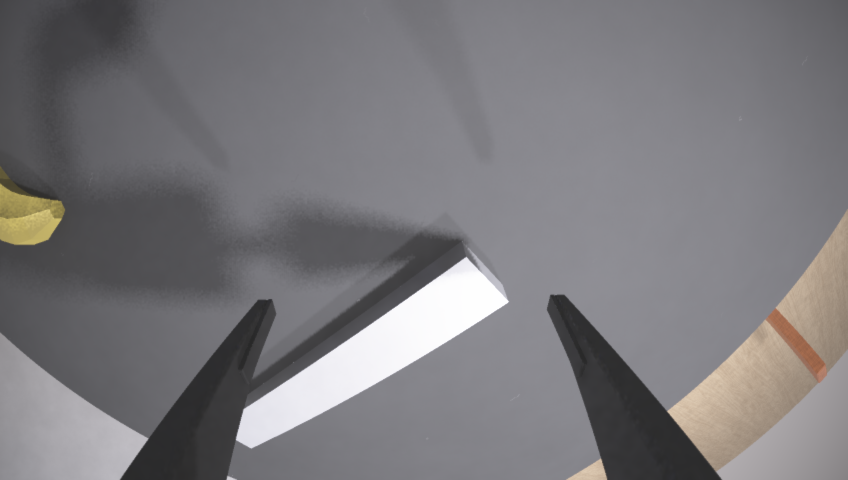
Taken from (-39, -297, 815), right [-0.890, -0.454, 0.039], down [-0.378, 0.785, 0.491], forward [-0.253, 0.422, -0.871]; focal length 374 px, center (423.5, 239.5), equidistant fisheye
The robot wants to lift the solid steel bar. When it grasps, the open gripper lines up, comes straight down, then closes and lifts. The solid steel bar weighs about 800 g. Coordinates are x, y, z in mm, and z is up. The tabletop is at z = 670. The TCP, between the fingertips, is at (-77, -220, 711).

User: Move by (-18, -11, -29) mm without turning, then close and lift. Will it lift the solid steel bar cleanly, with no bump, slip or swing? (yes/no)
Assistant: no

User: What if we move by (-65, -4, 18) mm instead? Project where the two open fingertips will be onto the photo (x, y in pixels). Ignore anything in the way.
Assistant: (436, 390) and (668, 362)

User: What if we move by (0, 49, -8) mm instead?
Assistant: (258, 365) and (478, 367)

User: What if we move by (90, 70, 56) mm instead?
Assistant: (43, 408) and (228, 464)
